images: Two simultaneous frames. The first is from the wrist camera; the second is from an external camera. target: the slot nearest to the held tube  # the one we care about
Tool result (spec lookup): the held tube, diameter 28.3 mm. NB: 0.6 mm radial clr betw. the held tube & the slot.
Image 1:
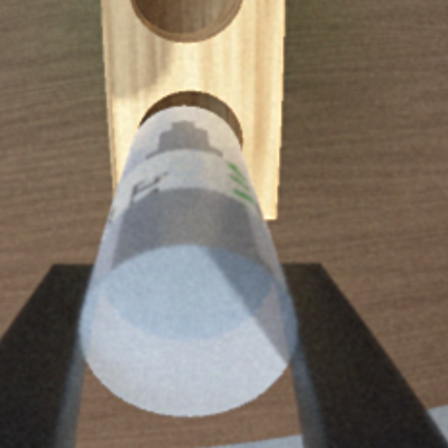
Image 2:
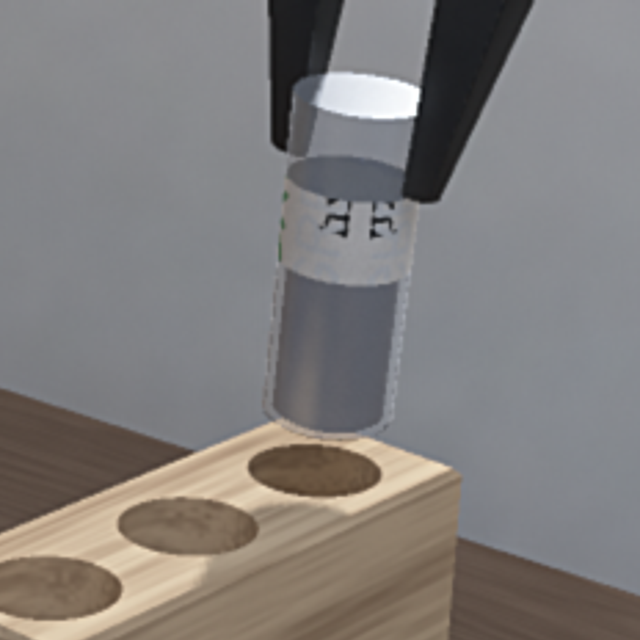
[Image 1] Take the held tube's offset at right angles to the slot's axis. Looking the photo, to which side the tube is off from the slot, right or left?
Left
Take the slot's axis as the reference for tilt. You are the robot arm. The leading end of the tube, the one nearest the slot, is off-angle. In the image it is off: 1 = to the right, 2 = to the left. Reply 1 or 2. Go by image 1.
1
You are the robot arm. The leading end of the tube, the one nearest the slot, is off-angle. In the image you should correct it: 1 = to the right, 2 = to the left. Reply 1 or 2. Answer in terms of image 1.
2
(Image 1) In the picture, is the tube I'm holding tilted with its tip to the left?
No
